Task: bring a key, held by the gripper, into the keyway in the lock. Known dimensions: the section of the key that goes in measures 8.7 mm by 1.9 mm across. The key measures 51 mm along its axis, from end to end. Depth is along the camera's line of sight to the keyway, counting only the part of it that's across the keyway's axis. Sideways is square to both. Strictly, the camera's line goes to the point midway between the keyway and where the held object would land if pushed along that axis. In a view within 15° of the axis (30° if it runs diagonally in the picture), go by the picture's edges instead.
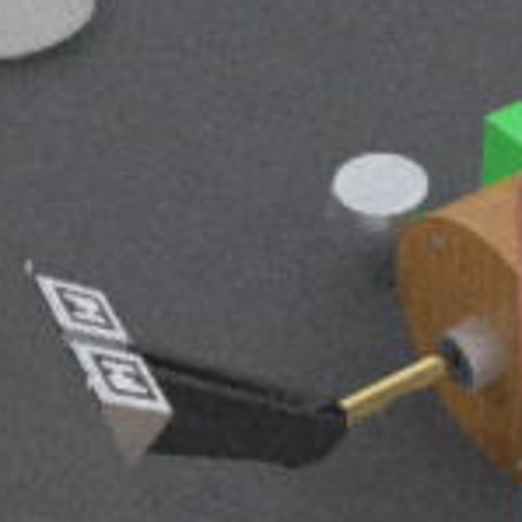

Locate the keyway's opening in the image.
(455, 362)
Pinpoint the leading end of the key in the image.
(443, 365)
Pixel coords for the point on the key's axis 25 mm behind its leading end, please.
(363, 405)
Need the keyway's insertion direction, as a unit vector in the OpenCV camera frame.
[0.83, -0.34, 0.45]
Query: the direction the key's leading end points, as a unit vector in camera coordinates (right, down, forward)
[0.85, -0.32, 0.42]
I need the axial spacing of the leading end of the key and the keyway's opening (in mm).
5.3 mm
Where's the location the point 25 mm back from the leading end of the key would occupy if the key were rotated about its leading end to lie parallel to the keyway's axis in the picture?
(366, 408)
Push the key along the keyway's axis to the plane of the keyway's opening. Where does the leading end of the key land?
(459, 356)
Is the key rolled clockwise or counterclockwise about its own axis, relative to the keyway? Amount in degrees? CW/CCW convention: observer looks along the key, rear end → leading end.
Hard to tell from this view: somewhere between 26° clockwise and 23° counterclockwise. A closer look or another angle would help.
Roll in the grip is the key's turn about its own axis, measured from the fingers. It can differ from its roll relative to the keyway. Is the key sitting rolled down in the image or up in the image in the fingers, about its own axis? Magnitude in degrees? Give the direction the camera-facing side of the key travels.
Unclear from this view: probably between 33° up and 16° down. I'd look again from closer, or from another side.
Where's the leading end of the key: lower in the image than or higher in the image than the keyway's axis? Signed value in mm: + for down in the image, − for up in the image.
-1.1
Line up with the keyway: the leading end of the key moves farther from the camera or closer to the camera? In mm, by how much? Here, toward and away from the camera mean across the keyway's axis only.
Hard to tell from this view: probably between 4.0 mm closer and 6.0 mm farther. I'd look again from closer, or from another side.
